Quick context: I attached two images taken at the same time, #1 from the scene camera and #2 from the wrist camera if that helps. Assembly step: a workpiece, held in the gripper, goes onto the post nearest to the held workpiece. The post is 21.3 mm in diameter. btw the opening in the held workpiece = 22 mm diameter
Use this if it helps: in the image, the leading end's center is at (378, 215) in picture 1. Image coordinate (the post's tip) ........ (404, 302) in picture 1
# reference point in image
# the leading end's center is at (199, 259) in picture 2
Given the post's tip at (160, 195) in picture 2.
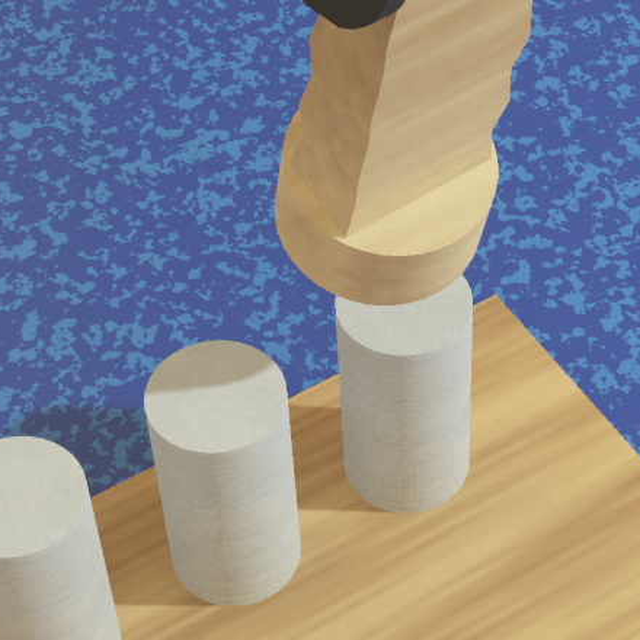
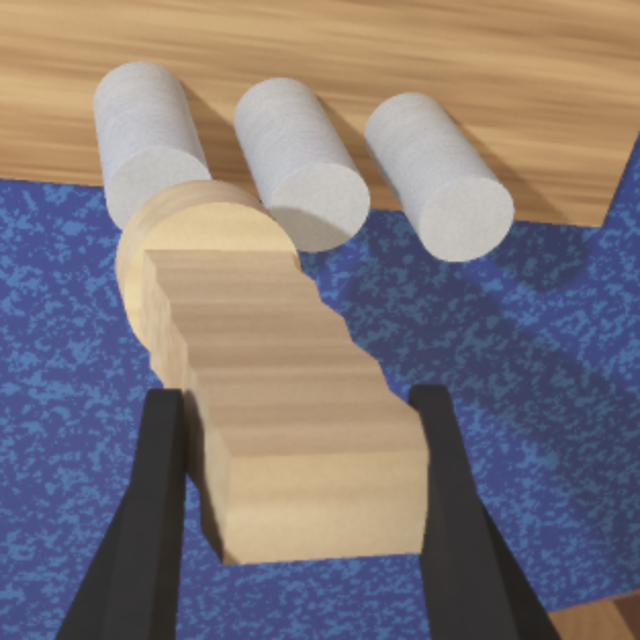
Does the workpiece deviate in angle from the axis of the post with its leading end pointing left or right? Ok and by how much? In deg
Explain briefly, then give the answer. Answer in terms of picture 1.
Leading end at (378, 215)
30 mm back along its center line: (405, 98)
If it were straight, that would be at (373, 61)
The difference has a component of 31.4 px right
At about 7.52 px/mm, that's 31.4 / 7.52 = 4.2 mm
Its tail end leans asin(4.2 / 30) = 8° that way, so its leading end points left
=> Left, 8°
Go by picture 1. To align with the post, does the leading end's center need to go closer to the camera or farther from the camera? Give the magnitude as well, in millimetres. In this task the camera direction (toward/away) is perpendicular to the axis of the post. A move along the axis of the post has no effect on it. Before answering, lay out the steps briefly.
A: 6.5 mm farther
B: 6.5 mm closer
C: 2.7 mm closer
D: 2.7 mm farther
Picture 1: leading end at (378, 215), post at (404, 302)
Picture 2: leading end at (199, 259), post at (160, 195)
Let g be the gap along the axis, d the offset away from picture 1's camera, and s the offset to the right in picture 1
s ≈ -3.6 mm
In picture 1 it looks 12.7 mm out along the axis: 0.65 g + 0.76 d + 0.01 s = 12.7
In picture 2 it looks 4.3 mm across the axis (right is positive): -0.79 d - 0.61 s = 4.3
Solving: g = 22.7 mm, d = -2.7 mm
=> D
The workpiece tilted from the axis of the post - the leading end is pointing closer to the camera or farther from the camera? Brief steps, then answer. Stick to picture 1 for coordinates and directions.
If it were straight, the workpiece would be seen about 43° from end-on
It's seen about 32° from end-on
Its tail end leans 43 - 32 = 11° closer to the camera, so its leading end points farther from the camera
=> Farther
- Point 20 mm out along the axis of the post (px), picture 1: (402, 213)
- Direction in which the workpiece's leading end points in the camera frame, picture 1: [-0.12, 0.46, 0.88]
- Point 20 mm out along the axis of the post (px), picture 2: (173, 252)
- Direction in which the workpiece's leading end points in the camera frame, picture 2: [-0.23, -0.22, 0.95]
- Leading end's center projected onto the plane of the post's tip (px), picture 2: (182, 195)
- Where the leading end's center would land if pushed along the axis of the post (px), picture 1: (381, 315)
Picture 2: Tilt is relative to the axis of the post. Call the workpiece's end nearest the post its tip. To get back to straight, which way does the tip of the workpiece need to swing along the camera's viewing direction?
Toward the camera
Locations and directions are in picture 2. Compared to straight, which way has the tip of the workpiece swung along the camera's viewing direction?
Away from the camera
